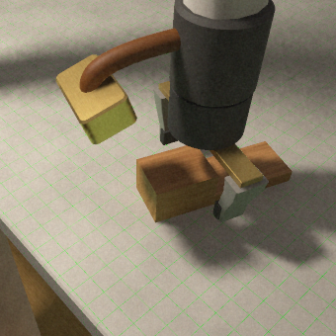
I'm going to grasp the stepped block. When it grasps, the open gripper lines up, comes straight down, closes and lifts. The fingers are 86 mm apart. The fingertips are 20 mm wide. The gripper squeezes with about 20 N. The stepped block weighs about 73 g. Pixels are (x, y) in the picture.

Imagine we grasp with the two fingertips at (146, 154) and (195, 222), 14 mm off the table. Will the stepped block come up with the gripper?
Yes.
